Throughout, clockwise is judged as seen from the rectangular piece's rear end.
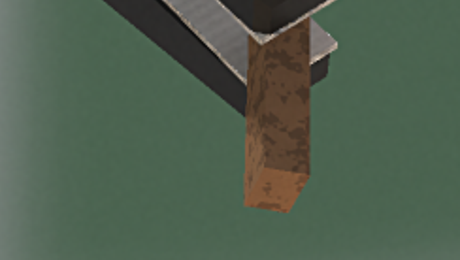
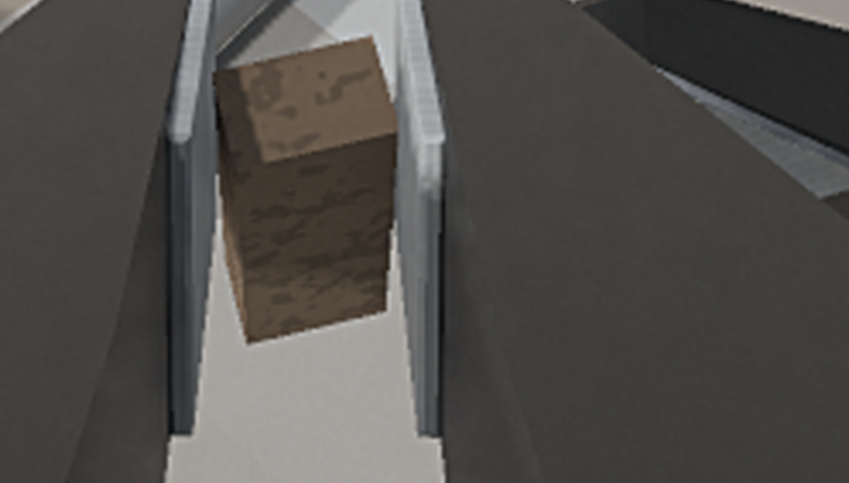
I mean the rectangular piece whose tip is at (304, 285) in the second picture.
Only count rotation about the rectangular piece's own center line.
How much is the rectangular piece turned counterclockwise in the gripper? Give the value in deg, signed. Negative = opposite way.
14
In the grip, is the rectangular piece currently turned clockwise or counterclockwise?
Counterclockwise
